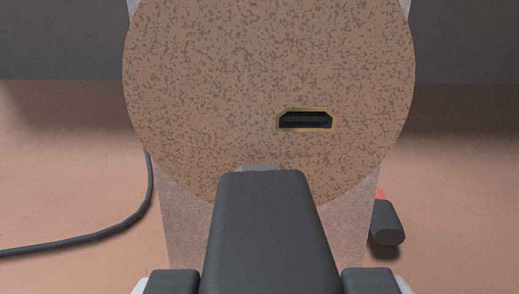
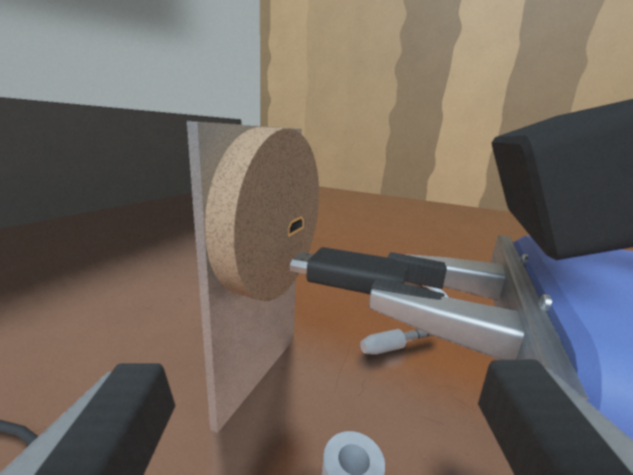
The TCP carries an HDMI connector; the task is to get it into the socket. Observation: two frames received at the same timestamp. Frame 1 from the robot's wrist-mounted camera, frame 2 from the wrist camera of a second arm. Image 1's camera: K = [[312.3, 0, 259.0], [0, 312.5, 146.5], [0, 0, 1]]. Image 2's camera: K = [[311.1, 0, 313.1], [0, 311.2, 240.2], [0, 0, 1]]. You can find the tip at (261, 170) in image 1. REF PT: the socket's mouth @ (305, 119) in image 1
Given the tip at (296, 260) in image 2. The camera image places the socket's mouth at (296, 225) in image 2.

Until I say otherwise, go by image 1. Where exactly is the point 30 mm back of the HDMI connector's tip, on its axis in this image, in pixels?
(267, 249)

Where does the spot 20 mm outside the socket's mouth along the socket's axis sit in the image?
(317, 152)

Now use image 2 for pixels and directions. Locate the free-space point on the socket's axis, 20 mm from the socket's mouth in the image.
(335, 232)

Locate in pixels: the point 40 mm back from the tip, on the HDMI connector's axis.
(385, 276)

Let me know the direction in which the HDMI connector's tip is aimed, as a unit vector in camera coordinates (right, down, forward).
[-0.93, -0.15, 0.33]

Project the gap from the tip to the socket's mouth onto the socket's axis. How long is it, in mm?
6 mm

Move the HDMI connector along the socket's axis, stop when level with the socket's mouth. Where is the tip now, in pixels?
(283, 257)

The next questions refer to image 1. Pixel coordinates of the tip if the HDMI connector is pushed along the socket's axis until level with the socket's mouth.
(261, 160)

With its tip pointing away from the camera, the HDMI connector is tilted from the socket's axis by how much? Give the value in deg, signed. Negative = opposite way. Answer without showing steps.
1

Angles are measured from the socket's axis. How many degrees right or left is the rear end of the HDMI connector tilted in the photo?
3° right.

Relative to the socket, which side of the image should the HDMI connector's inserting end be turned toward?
Right

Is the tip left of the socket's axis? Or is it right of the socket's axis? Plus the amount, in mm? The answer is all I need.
left, 14 mm

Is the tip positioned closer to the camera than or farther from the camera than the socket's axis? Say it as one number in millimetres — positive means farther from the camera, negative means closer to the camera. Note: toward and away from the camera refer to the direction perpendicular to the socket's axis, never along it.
10

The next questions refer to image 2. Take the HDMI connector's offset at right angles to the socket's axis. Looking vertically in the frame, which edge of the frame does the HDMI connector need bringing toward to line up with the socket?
The top edge
